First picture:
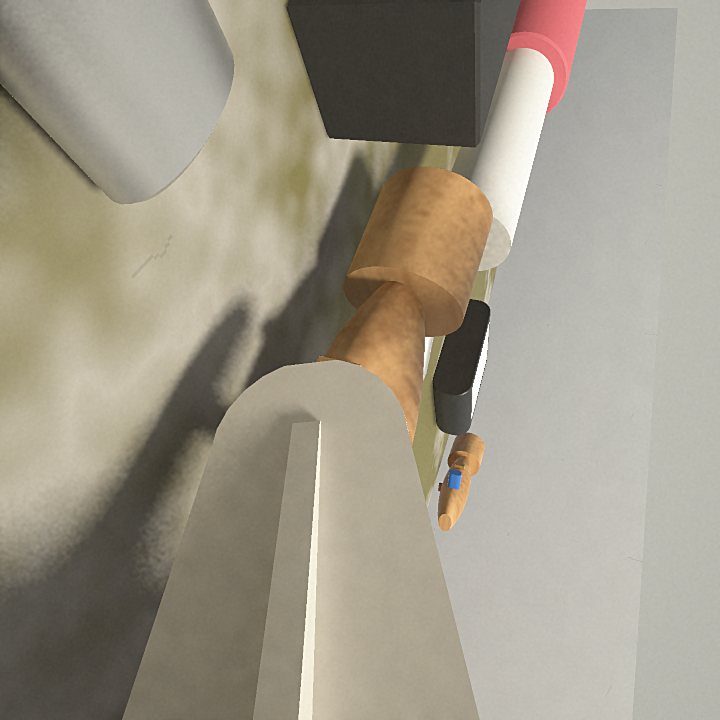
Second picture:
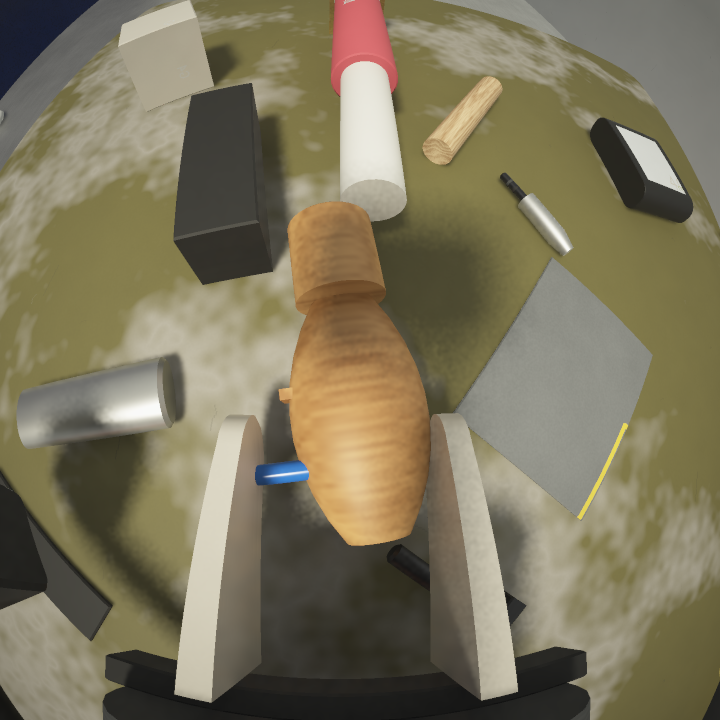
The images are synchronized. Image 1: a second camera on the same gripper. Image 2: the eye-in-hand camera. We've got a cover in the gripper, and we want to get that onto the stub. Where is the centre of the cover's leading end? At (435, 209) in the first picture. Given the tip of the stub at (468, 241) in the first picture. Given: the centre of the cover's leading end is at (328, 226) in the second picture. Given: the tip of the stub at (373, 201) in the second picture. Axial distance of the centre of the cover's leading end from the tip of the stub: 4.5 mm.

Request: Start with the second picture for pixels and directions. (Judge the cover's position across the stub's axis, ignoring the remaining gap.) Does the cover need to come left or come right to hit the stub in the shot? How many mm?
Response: Right, 12.0 mm

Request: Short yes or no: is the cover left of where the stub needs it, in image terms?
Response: Yes

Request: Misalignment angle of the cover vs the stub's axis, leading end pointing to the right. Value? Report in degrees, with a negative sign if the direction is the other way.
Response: -8

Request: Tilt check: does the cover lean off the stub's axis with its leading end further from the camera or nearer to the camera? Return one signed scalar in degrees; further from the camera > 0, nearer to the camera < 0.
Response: -2

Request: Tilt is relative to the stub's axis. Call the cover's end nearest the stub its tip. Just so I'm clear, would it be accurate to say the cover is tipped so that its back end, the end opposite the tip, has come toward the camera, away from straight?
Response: No

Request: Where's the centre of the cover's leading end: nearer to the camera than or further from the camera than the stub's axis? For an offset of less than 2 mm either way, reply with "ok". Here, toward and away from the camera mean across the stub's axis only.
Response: further

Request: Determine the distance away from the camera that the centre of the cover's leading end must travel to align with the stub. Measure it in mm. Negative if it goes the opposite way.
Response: -5.0
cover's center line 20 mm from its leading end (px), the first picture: (405, 294)
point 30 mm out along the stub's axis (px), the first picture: (433, 353)
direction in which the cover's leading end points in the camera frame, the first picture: [0.33, -0.87, 0.36]
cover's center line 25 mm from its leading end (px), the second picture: (342, 310)
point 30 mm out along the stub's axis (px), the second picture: (378, 303)
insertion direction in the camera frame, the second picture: [-0.01, -0.96, 0.27]
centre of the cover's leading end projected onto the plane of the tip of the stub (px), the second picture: (329, 213)
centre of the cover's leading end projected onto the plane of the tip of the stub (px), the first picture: (441, 194)
